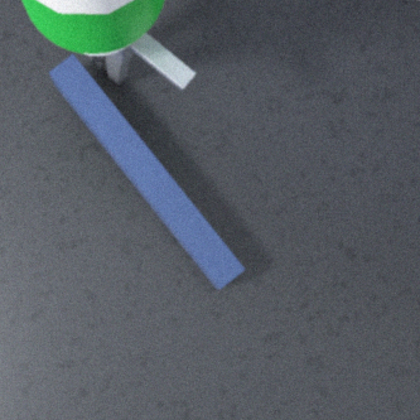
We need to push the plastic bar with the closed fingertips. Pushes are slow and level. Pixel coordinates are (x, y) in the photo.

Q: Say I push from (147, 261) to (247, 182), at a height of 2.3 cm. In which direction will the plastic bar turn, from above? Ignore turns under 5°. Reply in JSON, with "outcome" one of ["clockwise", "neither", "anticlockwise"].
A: {"outcome": "anticlockwise"}
